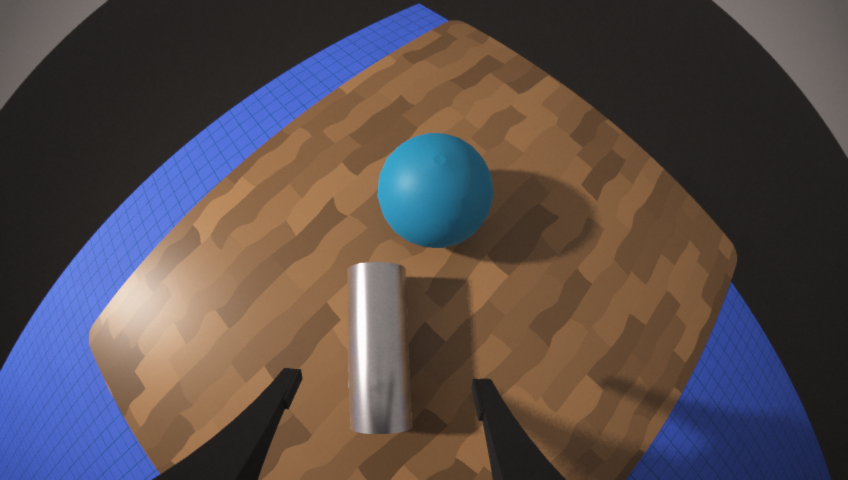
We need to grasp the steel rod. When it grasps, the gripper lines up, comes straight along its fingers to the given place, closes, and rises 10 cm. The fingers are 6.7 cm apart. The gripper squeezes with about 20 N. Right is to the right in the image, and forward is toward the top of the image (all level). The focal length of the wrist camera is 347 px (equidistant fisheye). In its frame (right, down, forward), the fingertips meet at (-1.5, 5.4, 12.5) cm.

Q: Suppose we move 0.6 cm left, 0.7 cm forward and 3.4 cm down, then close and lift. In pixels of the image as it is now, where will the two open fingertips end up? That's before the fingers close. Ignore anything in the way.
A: (311, 357) and (447, 365)

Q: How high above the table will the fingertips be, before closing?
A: 1.8 cm

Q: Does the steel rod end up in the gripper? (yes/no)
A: yes
